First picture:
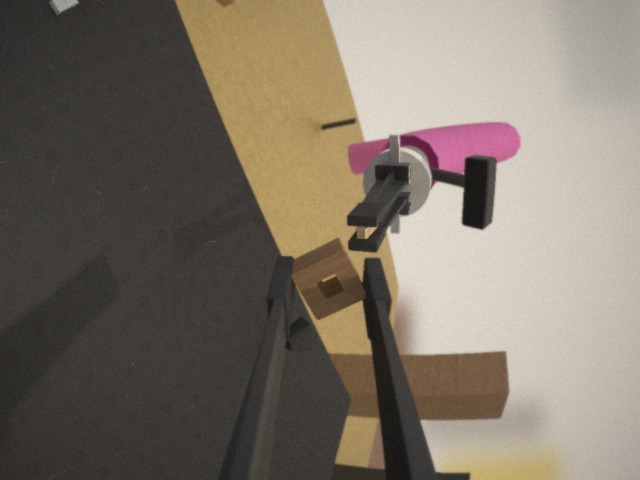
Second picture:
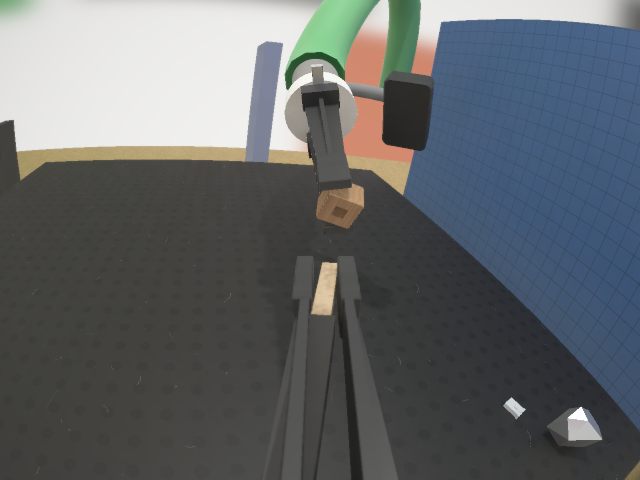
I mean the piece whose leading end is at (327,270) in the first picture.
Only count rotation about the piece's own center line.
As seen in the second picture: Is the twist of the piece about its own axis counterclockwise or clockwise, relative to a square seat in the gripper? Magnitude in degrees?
clockwise, 27°

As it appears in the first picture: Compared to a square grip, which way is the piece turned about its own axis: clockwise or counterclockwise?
counterclockwise

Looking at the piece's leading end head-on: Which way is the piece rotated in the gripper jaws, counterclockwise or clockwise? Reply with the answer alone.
clockwise

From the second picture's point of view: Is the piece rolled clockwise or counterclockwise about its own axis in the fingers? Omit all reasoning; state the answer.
clockwise
